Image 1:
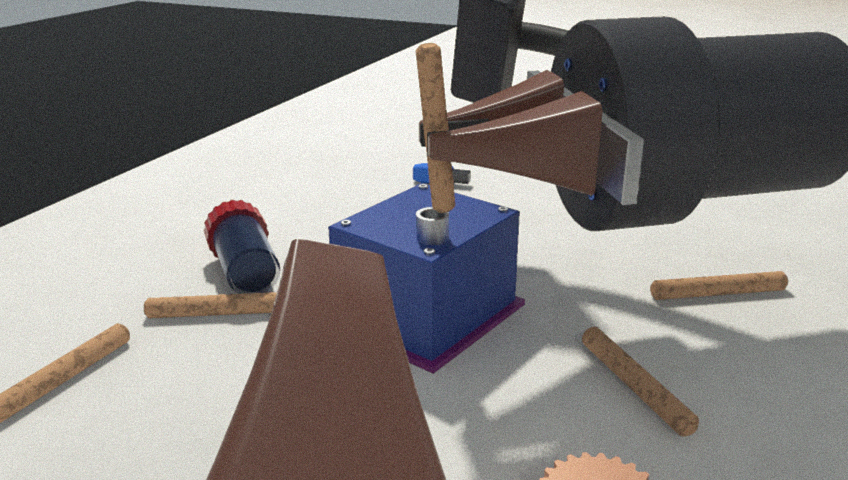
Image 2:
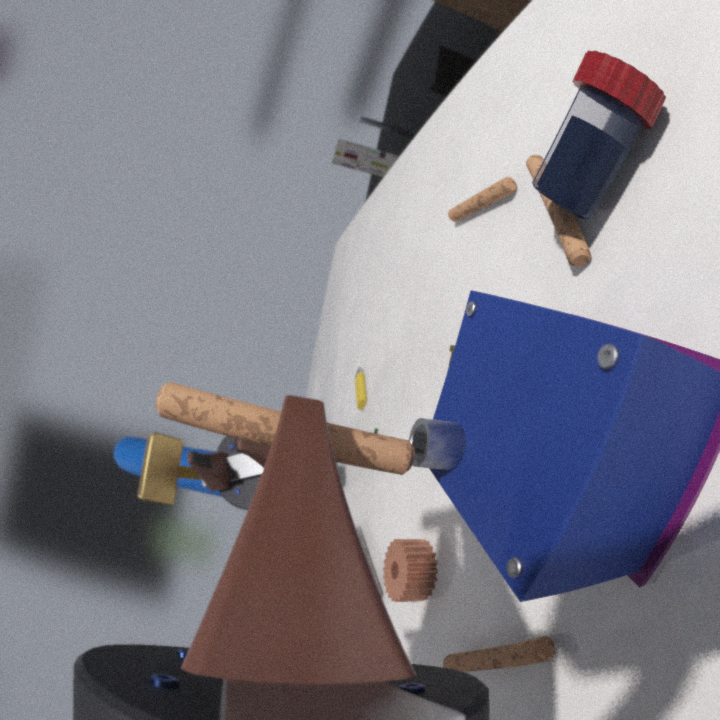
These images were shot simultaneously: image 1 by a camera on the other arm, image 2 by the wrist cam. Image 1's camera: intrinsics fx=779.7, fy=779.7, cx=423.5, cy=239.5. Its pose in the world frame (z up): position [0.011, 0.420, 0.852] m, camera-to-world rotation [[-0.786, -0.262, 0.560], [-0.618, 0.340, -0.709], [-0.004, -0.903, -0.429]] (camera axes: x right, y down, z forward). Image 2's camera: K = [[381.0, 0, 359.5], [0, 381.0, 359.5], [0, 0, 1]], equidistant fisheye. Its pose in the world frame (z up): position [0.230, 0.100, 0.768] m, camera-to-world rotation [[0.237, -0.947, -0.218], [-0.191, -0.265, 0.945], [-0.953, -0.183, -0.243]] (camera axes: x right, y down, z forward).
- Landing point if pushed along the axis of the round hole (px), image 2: (417, 459)
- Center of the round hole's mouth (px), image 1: (432, 213)
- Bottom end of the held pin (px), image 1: (444, 209)

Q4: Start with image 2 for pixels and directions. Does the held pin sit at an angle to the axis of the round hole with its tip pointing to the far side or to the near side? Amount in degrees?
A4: Near side, 5°
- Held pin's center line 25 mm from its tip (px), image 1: (438, 152)

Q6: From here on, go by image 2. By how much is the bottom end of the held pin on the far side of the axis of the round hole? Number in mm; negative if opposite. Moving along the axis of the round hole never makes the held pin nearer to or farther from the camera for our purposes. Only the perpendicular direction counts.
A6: -0.8
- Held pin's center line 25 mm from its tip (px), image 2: (318, 439)
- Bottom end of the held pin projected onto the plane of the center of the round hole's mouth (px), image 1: (444, 213)
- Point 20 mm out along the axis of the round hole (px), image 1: (432, 167)

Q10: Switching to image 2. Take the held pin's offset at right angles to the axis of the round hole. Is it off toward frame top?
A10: No

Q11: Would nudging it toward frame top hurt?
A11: No

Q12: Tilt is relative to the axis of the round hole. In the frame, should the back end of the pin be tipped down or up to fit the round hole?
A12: down

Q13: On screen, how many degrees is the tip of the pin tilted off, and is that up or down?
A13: 5°, down
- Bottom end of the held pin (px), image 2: (410, 458)
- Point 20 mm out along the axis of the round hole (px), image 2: (347, 433)
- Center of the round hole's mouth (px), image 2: (418, 442)
